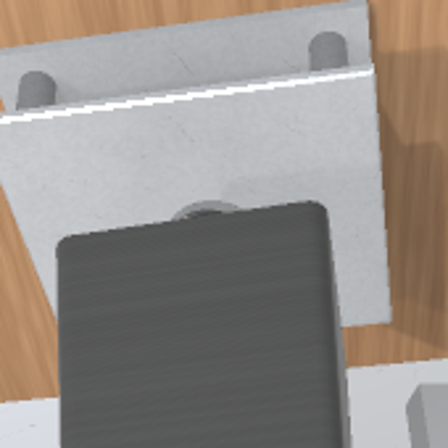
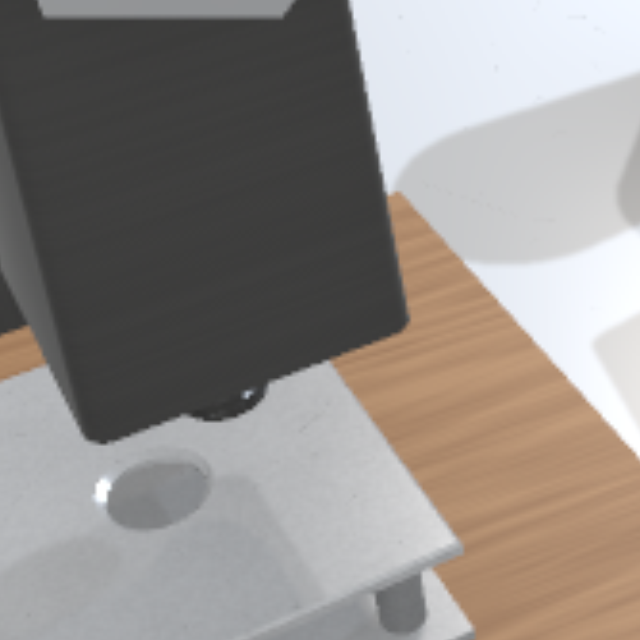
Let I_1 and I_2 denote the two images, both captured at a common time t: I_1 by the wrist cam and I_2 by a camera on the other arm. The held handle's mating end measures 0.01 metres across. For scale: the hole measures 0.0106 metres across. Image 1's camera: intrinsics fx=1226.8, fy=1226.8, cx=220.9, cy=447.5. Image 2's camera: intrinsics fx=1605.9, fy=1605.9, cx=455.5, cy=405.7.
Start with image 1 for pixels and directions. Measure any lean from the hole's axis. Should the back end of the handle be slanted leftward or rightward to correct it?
It should be slanted leftward.
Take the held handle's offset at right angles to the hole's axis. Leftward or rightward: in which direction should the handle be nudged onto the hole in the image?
Rightward
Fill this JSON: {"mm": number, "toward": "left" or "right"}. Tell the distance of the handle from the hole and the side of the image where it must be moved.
{"mm": 0.8, "toward": "right"}
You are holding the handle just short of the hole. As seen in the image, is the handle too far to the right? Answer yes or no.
No
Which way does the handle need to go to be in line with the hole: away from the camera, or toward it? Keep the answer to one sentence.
It needs to go away from the camera.
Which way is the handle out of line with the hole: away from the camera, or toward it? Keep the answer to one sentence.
It is out of line toward the camera.
